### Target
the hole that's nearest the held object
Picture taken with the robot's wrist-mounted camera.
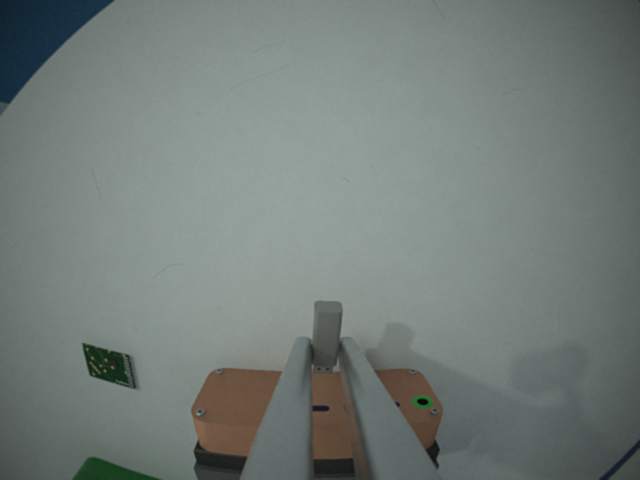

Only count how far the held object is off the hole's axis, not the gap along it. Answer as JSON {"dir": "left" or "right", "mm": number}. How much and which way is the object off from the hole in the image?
{"dir": "right", "mm": 1.3}

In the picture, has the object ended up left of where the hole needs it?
No

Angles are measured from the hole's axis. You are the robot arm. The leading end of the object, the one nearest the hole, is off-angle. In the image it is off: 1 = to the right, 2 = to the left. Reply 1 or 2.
2

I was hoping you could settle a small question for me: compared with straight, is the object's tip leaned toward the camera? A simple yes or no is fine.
No
